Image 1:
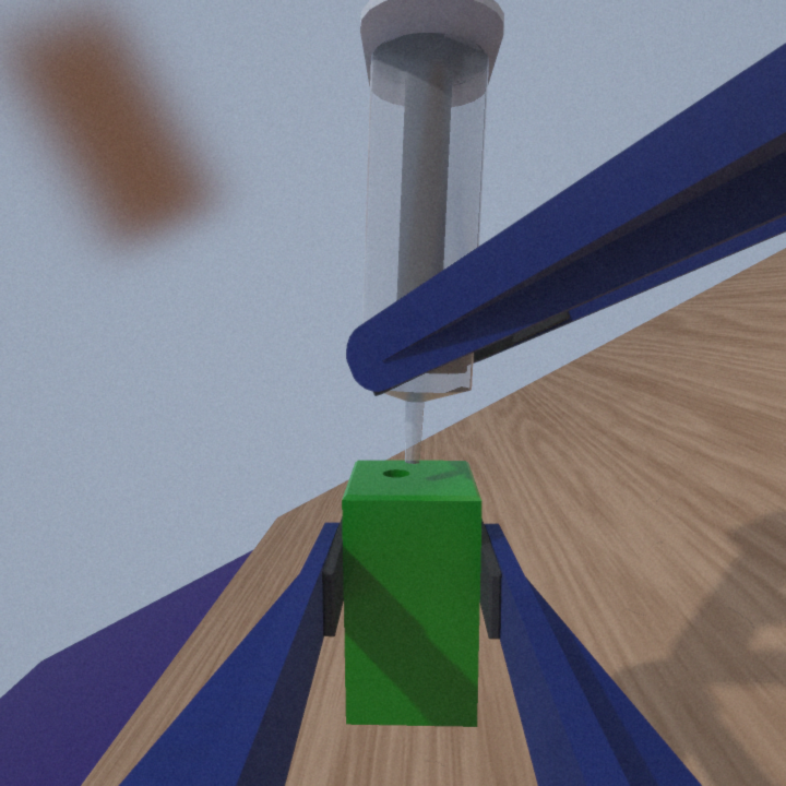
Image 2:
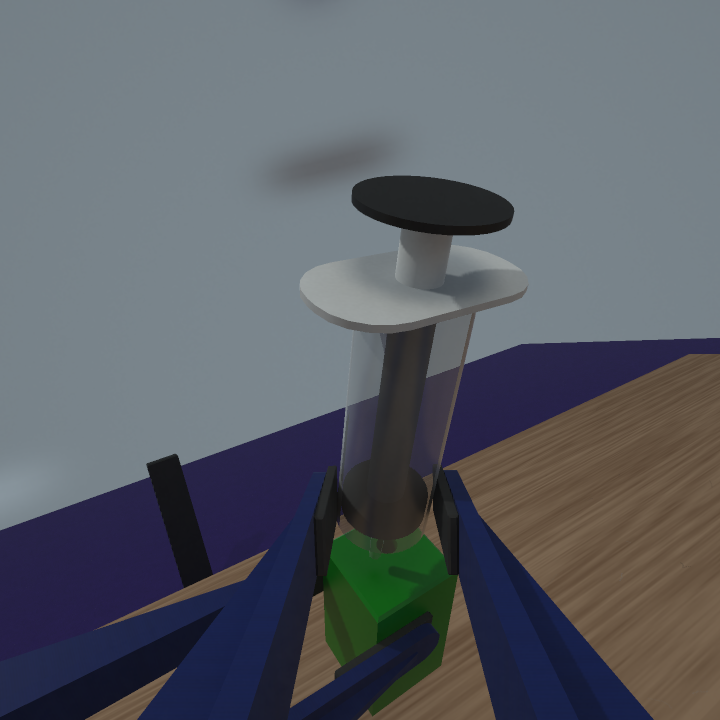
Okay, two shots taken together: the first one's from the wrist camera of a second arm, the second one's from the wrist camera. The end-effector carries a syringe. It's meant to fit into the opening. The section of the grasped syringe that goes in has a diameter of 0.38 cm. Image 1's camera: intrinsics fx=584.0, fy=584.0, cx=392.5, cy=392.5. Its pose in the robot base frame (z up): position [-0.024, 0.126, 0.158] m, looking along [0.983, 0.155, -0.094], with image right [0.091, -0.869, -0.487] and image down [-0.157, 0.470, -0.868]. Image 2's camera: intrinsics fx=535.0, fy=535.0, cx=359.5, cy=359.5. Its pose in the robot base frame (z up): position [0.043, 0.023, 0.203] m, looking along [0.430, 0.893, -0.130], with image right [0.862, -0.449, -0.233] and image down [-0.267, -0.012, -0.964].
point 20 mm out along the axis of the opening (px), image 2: (390, 495)
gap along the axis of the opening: 5 mm
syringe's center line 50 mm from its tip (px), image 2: (398, 408)
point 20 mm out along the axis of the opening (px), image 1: (396, 384)
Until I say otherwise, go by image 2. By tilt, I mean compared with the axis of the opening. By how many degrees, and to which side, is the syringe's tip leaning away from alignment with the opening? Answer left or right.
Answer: 4 degrees, left
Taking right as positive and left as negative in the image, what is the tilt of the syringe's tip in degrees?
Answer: -4°
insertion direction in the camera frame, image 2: [-0.01, 0.84, 0.55]
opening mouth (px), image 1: (396, 473)
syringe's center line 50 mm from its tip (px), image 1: (423, 217)
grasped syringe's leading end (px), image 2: (374, 554)
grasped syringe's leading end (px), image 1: (412, 462)
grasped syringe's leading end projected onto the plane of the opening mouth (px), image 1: (412, 483)
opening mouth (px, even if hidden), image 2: (386, 544)
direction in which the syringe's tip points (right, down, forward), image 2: [-0.09, 0.83, 0.55]
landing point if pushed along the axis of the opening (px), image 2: (374, 565)
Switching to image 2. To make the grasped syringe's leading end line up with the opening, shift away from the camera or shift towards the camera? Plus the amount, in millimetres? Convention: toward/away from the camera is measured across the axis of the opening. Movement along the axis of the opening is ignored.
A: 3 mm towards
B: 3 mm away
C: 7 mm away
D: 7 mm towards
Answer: C
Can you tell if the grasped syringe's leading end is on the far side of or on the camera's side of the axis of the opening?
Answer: camera's side
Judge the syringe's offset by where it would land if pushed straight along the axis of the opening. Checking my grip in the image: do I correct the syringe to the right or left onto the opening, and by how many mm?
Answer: Right, 3 mm
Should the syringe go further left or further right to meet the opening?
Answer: right
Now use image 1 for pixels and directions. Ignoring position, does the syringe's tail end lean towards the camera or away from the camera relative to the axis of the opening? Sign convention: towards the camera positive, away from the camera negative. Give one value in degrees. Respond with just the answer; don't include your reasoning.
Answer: -3
